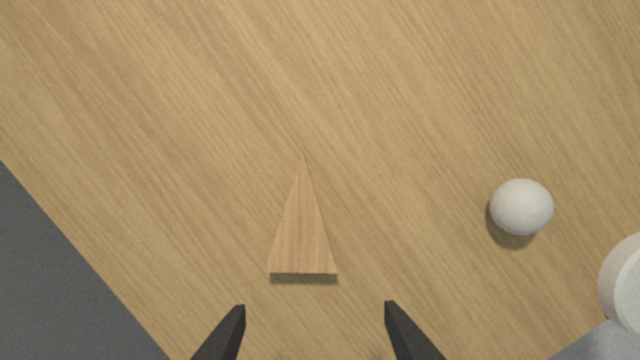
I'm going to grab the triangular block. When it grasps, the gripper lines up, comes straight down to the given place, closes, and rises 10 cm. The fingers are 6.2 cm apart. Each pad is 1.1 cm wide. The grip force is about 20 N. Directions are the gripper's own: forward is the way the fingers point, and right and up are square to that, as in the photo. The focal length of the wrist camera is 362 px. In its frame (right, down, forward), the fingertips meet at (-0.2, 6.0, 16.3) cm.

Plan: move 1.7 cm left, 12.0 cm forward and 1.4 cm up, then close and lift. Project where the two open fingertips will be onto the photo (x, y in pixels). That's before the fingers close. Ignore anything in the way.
(251, 220) and (331, 218)

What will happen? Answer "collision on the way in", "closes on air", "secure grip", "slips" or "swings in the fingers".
secure grip
